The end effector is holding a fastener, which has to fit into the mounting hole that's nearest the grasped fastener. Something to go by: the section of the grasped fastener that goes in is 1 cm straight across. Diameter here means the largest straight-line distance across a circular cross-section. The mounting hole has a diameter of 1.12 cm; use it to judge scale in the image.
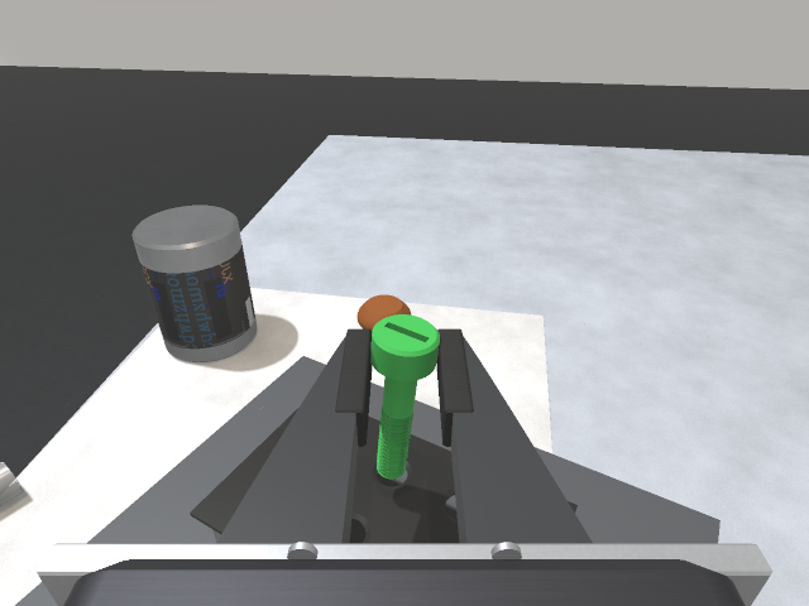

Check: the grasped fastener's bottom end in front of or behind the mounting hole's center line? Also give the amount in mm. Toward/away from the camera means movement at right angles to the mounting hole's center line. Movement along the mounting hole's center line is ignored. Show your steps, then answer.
Tip at [391, 467], mounting hole at [392, 472]
Gap along the axis ≈ 12.0 mm
Pushed straight in, it lands at [391, 491]
Its miss has a component of 19.0 px toward the viewer
Scale that way ≈ 2.33 px/mm
Offset = 19.0 / 2.33 = 8.2 mm
Answer: In front, 8.2 mm
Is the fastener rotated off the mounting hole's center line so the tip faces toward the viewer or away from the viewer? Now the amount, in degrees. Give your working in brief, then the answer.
If it were straight, the fastener would be seen about 40° from end-on
It's seen about 40° from end-on
Its top leans 40 - 40 = 0°
Answer: 0 degrees
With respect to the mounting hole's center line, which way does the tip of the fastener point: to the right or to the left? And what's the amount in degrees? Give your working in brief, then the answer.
Tip at [391, 467]
50 mm back along its center line: [404, 350]
If it were straight, that would be at [388, 349]
The difference has a component of 15.7 px to the right
At about 3.53 px/mm, that's 15.7 / 3.53 = 4.4 mm
Its top leans asin(4.4 / 50) = 5° that way, so its tip points to the left
Answer: Left, 5 degrees
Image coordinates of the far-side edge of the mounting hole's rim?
[391, 459]
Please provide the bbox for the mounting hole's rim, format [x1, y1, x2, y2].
[376, 460, 407, 484]
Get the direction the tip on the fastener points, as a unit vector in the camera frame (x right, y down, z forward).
[-0.09, 0.83, 0.55]
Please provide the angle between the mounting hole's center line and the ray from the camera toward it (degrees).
39 degrees
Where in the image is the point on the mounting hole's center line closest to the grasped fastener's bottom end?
[391, 449]
